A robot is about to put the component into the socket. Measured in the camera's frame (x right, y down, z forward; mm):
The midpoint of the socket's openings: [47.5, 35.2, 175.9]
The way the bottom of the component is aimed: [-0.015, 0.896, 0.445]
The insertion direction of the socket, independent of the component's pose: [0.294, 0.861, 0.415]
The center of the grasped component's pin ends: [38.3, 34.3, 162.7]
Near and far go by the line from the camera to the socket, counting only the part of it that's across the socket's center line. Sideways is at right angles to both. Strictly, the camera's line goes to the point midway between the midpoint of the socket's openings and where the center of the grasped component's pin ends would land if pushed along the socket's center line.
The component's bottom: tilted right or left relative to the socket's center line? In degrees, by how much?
Left, 18°

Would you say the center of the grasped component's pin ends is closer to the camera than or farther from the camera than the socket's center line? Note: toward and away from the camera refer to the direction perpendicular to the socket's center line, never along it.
Closer

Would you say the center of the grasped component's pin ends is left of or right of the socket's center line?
Left
